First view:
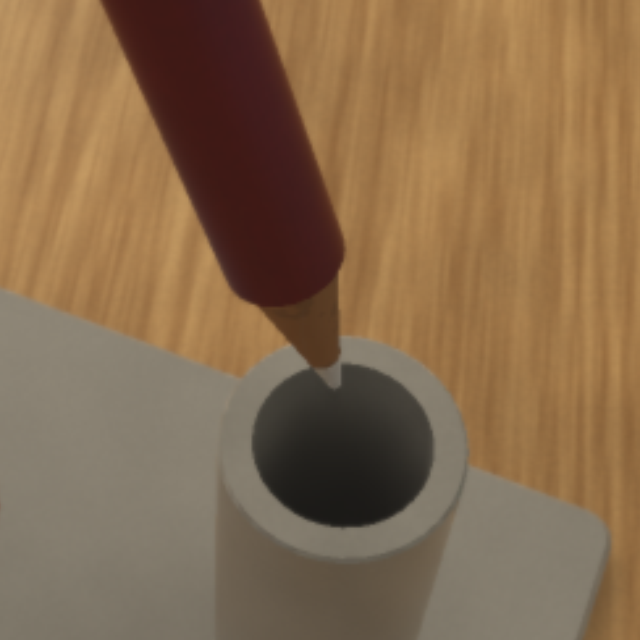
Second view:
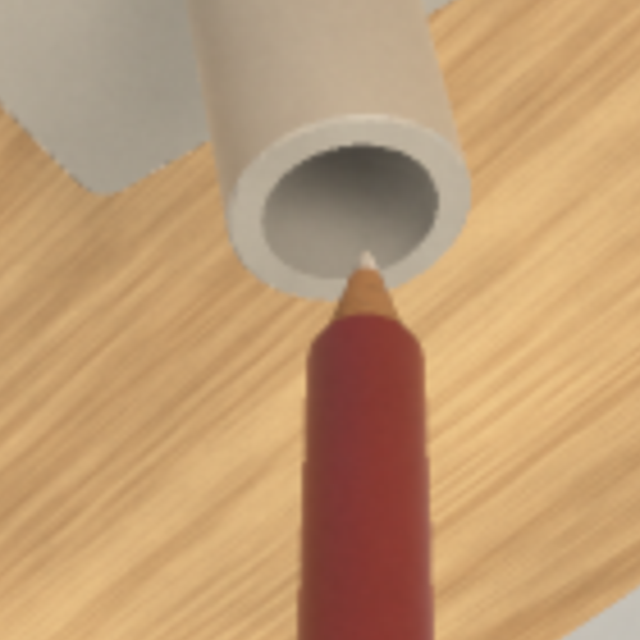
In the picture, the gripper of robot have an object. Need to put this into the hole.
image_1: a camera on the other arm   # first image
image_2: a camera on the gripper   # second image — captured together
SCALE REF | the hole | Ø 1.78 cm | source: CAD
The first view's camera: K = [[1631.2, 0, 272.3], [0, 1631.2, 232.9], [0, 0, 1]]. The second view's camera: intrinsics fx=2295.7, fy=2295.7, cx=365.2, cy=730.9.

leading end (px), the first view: (335, 384)
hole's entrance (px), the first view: (343, 442)
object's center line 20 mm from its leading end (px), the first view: (282, 252)
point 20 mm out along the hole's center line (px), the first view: (359, 339)
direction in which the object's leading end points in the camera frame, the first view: [0.25, 0.63, 0.74]
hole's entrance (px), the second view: (350, 214)
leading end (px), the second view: (365, 256)
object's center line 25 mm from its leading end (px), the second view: (365, 399)
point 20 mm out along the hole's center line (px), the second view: (384, 362)
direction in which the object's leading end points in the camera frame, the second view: [0.00, -0.66, 0.75]
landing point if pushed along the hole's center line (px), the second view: (351, 196)
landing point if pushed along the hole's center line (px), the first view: (329, 425)
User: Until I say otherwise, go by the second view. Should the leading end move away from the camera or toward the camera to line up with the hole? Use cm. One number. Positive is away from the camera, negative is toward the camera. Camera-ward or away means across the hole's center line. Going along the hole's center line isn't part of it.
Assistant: +0.22
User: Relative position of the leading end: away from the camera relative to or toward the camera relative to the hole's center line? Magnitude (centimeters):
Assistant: toward, 0.22 cm
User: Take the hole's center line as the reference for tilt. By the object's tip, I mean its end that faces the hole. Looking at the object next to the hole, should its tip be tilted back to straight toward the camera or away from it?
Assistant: Its tip should be tilted back toward the camera.
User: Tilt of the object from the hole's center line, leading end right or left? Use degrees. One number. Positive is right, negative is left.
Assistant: +7
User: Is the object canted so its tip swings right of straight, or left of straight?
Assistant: Right
